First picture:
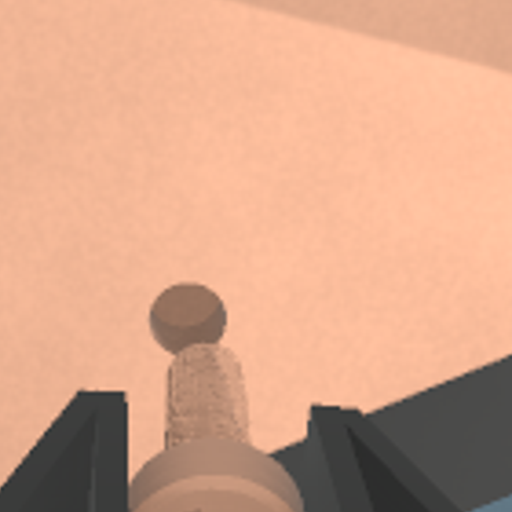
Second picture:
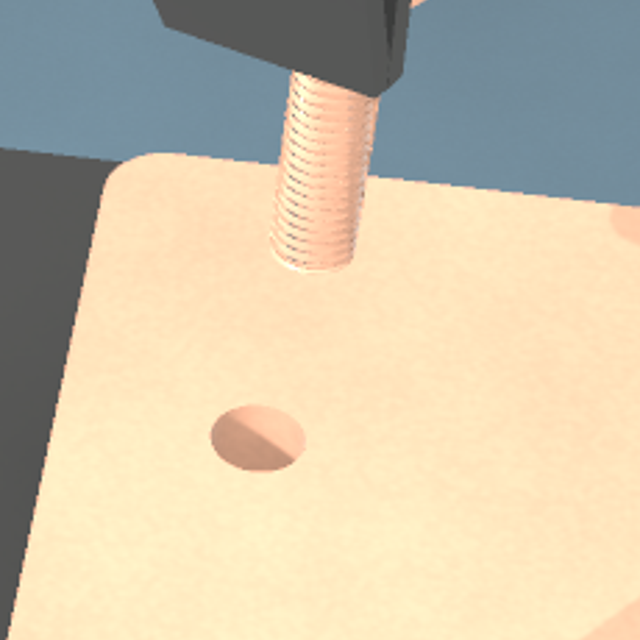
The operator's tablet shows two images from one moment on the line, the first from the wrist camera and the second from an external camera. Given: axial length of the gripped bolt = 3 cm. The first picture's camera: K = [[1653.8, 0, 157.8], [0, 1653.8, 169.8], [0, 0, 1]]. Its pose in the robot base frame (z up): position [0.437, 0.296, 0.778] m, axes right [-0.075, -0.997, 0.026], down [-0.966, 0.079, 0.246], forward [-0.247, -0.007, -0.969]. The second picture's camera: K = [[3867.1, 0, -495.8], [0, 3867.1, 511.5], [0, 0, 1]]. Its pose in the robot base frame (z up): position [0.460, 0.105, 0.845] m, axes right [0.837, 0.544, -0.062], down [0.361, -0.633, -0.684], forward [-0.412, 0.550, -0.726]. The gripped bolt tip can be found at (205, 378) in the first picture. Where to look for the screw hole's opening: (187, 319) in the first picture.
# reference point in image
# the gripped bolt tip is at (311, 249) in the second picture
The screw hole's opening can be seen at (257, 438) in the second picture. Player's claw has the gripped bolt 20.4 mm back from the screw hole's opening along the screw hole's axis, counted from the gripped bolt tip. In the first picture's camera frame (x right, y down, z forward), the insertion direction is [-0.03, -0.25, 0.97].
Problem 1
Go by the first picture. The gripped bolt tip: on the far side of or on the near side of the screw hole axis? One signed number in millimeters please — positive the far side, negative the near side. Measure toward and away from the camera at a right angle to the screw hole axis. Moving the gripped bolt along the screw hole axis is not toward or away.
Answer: -2
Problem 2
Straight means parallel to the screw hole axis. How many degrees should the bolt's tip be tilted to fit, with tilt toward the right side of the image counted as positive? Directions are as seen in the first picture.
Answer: -2.1°
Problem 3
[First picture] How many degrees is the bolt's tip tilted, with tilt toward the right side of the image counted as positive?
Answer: 2.1°
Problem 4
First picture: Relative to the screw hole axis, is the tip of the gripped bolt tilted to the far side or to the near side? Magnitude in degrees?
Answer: Far side, 0.5 deg
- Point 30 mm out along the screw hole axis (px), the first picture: (206, 463)
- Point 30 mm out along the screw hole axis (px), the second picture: (293, 126)
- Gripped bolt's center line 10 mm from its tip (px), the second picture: (328, 136)
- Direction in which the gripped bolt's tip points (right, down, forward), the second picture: [0.04, 0.71, 0.71]
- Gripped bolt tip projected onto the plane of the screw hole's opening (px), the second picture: (286, 456)
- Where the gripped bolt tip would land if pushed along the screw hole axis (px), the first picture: (192, 292)
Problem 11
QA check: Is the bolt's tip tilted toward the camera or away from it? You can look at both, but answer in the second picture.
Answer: The tip is tilted 1.9° toward the camera.
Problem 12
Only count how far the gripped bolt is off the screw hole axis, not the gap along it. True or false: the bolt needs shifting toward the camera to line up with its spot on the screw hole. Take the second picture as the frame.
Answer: False
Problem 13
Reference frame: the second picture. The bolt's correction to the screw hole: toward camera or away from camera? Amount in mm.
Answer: Away from camera, 1 mm.
